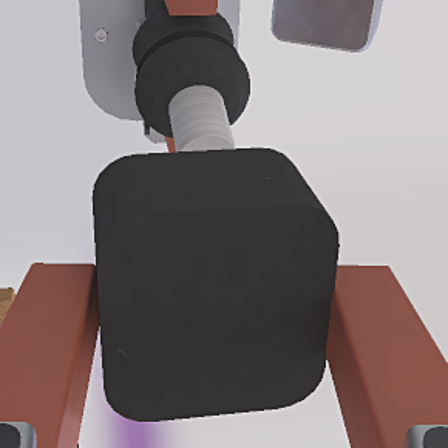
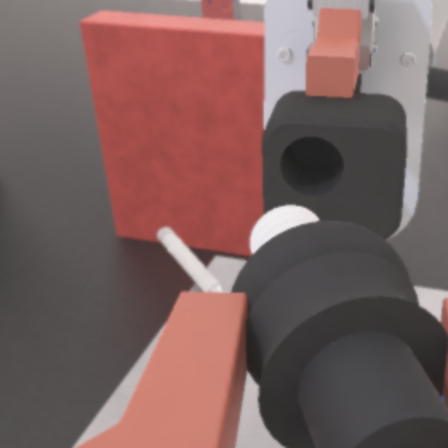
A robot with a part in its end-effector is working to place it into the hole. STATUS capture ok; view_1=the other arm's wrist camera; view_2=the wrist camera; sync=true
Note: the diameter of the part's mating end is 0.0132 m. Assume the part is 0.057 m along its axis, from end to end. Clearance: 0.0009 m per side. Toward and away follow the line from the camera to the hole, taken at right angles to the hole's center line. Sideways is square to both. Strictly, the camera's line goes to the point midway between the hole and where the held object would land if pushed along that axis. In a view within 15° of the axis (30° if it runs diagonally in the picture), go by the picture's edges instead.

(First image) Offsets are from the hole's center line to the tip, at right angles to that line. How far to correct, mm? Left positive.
6 mm
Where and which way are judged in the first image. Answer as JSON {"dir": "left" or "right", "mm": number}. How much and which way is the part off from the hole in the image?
{"dir": "right", "mm": 6}
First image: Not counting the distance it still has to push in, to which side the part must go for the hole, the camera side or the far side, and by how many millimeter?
To the camera side, 2 mm.
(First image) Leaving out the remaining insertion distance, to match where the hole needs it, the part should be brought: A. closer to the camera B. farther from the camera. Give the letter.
A
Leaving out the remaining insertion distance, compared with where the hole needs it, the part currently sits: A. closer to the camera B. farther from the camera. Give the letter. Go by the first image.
B
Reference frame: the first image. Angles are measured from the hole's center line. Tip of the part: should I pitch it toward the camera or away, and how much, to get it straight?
Toward, 19°
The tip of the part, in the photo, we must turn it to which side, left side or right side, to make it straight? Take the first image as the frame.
right
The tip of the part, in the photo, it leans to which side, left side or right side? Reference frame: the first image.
left
